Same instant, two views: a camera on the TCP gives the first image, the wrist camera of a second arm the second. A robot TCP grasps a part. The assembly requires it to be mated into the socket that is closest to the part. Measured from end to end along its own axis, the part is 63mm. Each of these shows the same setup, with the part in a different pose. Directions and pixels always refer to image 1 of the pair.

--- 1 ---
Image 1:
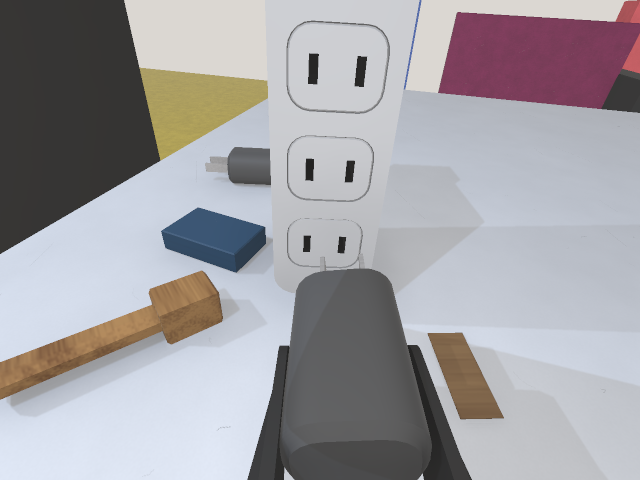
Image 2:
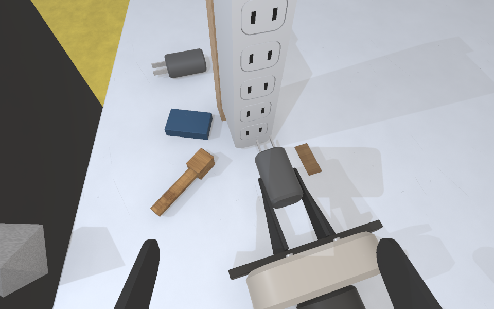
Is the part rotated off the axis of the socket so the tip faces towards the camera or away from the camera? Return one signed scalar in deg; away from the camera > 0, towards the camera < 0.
3

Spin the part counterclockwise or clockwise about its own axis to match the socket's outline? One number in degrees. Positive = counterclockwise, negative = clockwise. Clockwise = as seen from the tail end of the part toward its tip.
-9
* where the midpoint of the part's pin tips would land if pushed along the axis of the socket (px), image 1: (340, 244)

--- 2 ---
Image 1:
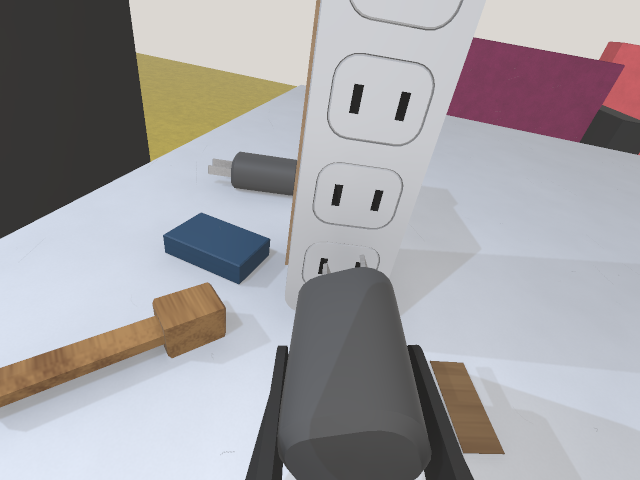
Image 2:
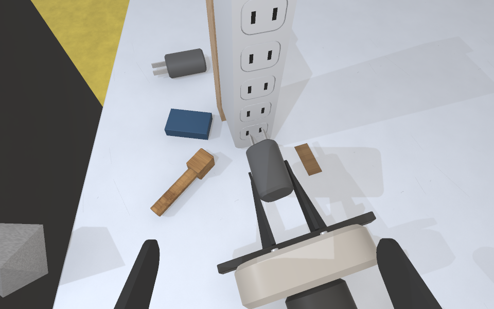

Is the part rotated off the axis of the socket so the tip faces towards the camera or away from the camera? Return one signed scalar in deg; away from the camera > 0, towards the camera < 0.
5

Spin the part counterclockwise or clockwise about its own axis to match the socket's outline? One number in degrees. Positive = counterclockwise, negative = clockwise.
-26
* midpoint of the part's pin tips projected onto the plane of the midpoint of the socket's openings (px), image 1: (344, 257)

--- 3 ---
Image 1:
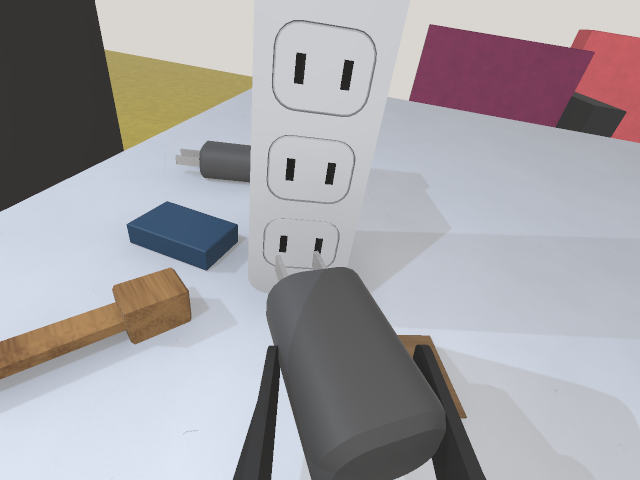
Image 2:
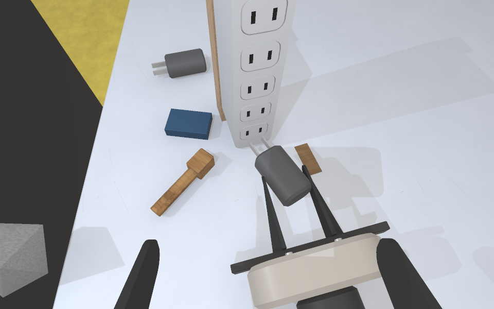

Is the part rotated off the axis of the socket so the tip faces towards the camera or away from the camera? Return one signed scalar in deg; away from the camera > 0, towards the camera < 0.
-1

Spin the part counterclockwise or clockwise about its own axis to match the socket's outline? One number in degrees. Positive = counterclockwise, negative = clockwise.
-1
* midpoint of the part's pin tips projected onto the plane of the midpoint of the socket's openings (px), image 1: (296, 240)

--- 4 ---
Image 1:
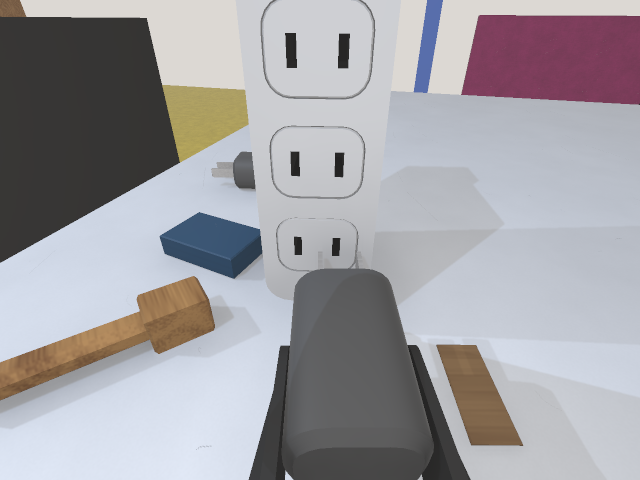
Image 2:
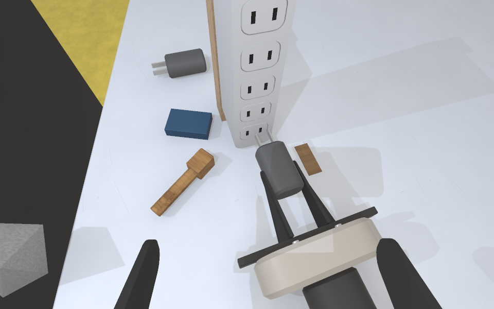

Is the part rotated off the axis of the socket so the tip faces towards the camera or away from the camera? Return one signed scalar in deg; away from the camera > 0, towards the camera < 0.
-1

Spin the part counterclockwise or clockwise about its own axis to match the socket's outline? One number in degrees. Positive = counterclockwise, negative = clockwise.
0
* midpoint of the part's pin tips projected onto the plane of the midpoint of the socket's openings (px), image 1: (339, 255)

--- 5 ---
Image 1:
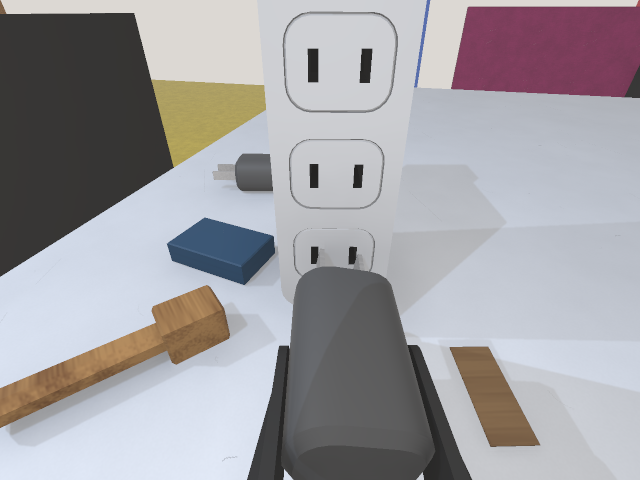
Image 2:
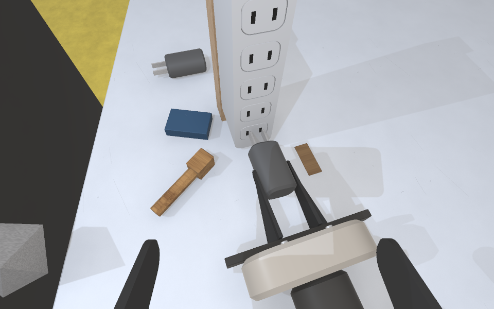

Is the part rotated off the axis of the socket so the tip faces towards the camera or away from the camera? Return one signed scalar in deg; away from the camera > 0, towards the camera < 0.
0

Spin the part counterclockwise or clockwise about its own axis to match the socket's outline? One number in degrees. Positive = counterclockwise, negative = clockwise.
11
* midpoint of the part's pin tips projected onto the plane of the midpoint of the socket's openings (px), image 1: (338, 257)
